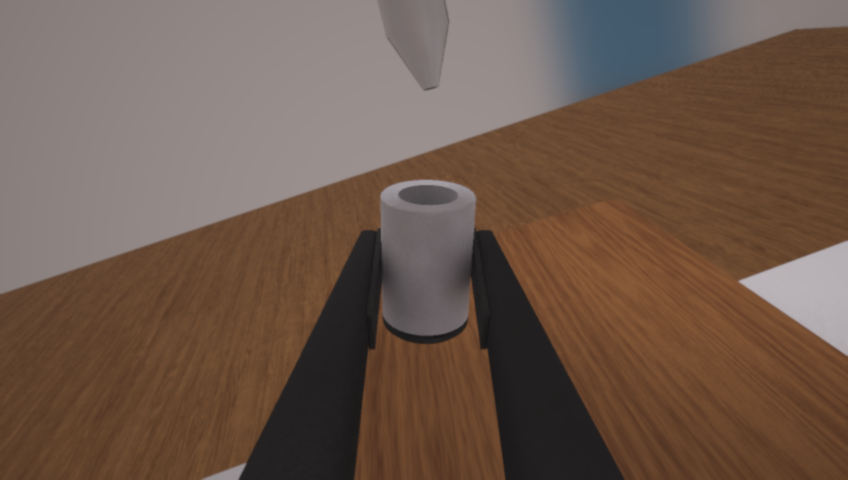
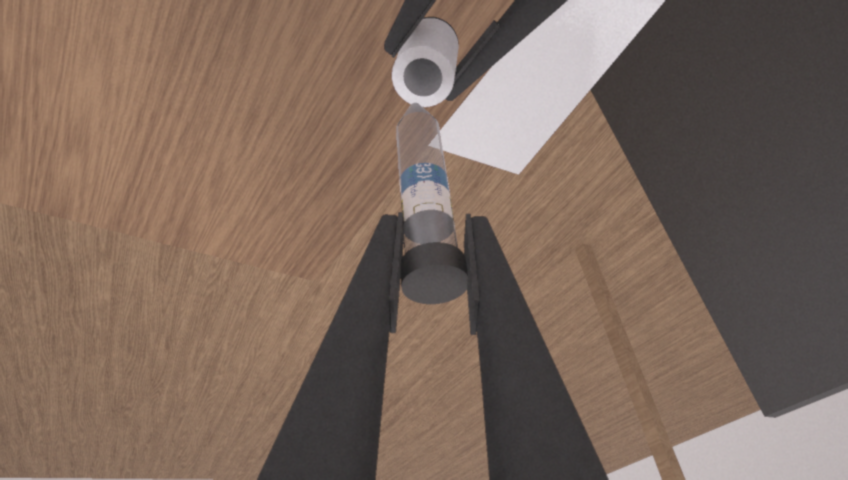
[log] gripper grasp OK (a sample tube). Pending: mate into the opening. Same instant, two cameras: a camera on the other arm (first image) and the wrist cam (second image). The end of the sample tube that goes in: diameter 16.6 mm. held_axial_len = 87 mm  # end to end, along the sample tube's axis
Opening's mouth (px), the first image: [428, 194]
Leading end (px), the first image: [430, 88]
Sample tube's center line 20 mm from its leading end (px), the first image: [413, 8]
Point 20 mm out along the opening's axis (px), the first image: [429, 125]
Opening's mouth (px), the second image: [422, 77]
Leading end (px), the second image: [415, 106]
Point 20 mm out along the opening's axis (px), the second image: [417, 96]
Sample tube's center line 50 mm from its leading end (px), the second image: [425, 194]
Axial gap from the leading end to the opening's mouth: 30 mm
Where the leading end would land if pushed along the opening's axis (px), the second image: [422, 77]
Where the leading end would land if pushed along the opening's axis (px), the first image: [428, 194]
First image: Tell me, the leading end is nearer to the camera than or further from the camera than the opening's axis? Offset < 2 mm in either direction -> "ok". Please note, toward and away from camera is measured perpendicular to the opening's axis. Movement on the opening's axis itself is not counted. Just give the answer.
ok
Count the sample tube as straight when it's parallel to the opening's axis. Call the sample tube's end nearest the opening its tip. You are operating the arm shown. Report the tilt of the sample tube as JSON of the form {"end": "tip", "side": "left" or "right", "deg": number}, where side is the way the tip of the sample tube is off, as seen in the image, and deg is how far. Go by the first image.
{"end": "tip", "side": "right", "deg": 14}
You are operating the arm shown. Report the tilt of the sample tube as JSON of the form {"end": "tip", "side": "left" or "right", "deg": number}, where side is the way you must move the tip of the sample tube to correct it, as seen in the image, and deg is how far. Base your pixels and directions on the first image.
{"end": "tip", "side": "left", "deg": 14}
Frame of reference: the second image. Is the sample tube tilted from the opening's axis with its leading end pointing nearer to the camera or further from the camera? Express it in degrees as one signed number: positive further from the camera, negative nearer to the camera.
-8
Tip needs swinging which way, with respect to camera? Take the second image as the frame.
Away from the camera.
